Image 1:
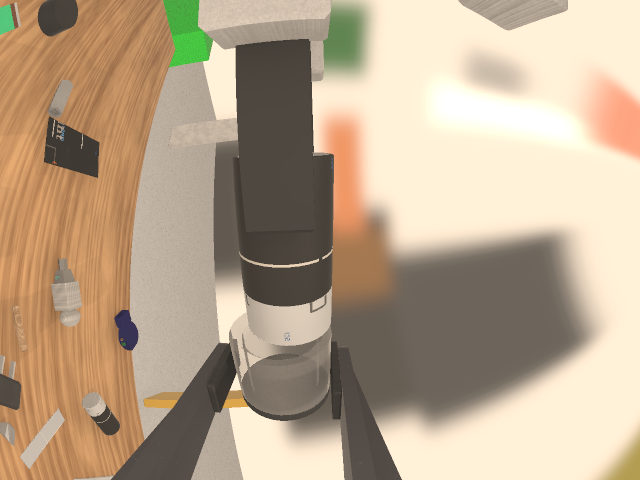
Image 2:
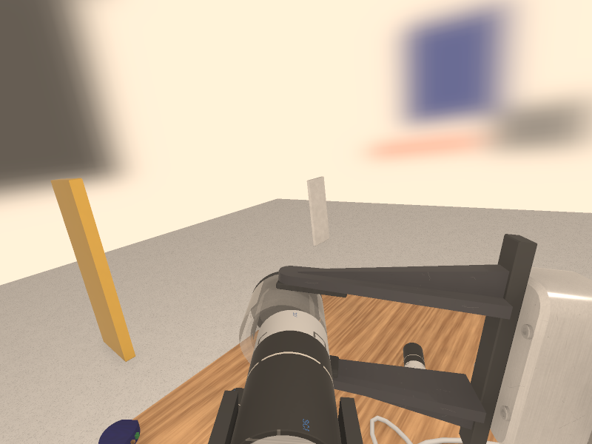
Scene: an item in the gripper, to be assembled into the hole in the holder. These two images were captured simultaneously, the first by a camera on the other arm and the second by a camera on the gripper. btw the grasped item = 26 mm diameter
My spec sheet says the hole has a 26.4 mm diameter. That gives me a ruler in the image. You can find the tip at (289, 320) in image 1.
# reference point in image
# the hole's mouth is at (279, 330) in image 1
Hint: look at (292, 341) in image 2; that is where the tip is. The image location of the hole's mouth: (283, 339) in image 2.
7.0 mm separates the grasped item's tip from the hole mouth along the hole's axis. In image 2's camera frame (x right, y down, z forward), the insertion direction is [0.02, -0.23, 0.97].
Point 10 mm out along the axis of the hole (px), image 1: (277, 305)
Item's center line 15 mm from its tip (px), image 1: (287, 277)
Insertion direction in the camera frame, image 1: [0.00, 0.94, 0.34]
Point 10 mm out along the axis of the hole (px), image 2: (281, 355)
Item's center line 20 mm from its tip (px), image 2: (290, 380)
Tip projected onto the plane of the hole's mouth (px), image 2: (292, 330)
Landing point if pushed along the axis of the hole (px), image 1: (290, 337)
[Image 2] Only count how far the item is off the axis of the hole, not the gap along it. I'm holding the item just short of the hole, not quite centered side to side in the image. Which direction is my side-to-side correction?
Leftward.
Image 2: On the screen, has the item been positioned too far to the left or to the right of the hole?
It has been positioned too far to the right.
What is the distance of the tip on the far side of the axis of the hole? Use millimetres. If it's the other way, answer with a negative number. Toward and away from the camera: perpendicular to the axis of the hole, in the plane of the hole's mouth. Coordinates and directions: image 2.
-4.2
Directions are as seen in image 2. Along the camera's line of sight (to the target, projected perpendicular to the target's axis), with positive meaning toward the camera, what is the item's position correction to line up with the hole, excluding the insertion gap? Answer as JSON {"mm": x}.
{"mm": -4.2}
